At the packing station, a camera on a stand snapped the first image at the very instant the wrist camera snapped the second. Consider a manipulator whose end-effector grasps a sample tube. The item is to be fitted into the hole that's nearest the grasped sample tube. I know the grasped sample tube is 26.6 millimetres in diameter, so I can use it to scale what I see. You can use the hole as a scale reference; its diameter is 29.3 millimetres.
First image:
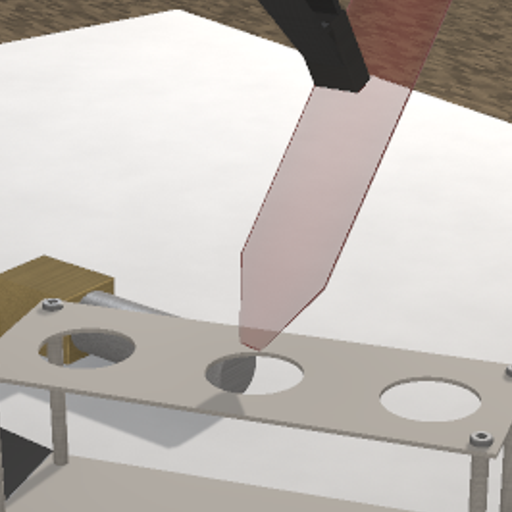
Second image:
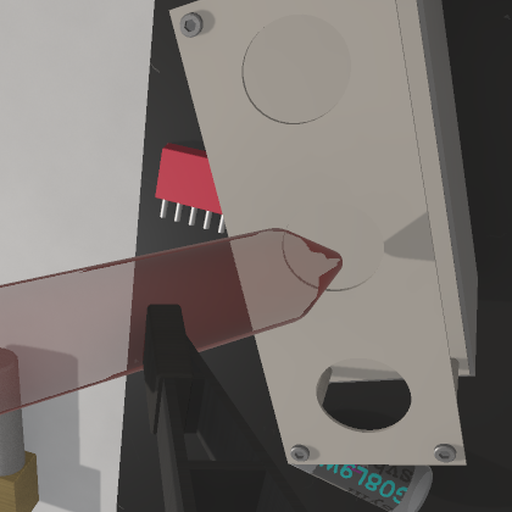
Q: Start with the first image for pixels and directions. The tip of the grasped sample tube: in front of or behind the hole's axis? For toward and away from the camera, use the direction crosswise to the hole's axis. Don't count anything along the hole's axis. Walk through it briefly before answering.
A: The first image: tip at (250,346), hole at (254,372)
The second image: tip at (332,261), hole at (331,248)
Let g be the gap along the axis, d the offset away from the first image's camera, and s the offset to the right in the first image
s ≈ -1.2 mm
In the first image it looks 7.6 mm out along the axis: 0.9 g + 0.43 d = 7.6
In the second image it looks 1.8 mm across the axis (right is positive): -0.66 d - 0.75 s = 1.8
Solving: g = 9.1 mm, d = -1.4 mm
Answer: In front
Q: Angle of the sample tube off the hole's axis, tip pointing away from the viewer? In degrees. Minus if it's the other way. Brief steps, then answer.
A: If it were straight, the sample tube would be seen about 65° from end-on
It's seen about 86° from end-on
Its tail end leans 86 - 65 = 21° away from the viewer, so its tip points toward the viewer
Answer: -21
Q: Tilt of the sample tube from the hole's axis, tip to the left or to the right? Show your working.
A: Tip at (250,346)
50 mm back along its center line: (319,188)
If it were straight, that would be at (249,184)
The difference has a component of 70.7 px to the right
At about 3.52 px/mm, that's 70.7 / 3.52 = 20.1 mm
Its tail end leans asin(20.1 / 50) = 24° that way, so its tip points to the left
Answer: Left
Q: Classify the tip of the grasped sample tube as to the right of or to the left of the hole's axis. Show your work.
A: Tip at (250,346), hole at (254,372)
Gap along the axis ≈ 9.0 mm
Pushed straight in, it lands at (250,374)
Its miss has a component of 4.2 px to the left
Scale that way ≈ 3.41 px/mm
Offset = 4.2 / 3.41 = 1.2 mm
Answer: Left
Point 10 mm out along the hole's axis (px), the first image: (254,341)
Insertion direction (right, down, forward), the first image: [-0.01, 0.90, 0.44]
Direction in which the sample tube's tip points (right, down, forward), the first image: [-0.40, 0.91, 0.08]
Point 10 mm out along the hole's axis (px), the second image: (326,261)
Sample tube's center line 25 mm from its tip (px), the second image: (275,277)
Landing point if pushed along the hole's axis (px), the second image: (337,249)
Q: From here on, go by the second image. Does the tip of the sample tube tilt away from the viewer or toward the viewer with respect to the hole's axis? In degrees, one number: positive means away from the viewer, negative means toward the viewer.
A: 2
